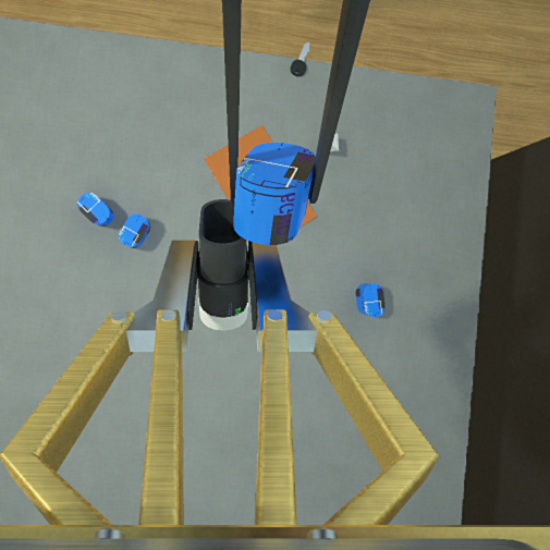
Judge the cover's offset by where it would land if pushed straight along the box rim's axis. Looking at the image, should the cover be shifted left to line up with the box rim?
Yes

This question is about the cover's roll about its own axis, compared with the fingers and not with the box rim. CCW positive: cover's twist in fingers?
-20°

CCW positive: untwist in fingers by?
+20°

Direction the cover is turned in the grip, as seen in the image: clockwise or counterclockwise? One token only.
clockwise

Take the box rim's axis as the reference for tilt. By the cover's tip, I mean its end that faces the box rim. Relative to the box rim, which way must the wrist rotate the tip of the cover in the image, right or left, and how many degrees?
Right, 2 degrees

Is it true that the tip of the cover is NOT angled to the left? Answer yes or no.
no

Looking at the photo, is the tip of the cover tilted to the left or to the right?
To the left.

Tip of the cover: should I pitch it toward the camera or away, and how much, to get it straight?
Away, 3°

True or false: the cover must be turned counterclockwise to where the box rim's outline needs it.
True

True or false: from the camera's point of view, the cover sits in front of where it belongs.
False
